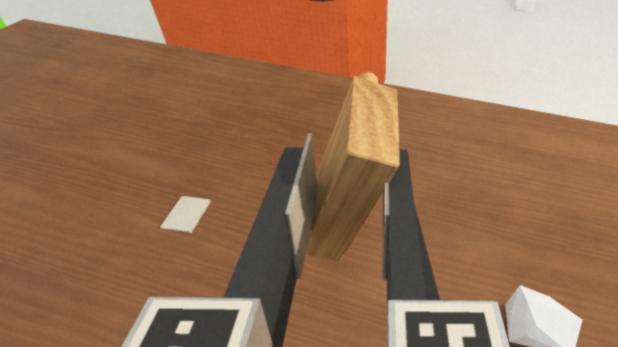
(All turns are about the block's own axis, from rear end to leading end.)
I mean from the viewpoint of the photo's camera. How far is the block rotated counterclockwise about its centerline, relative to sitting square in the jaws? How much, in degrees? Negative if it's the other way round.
-20
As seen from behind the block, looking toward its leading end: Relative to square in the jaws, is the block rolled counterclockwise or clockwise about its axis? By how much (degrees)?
Clockwise, 20°
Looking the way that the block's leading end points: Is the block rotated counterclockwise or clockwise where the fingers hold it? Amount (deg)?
Clockwise, 20°
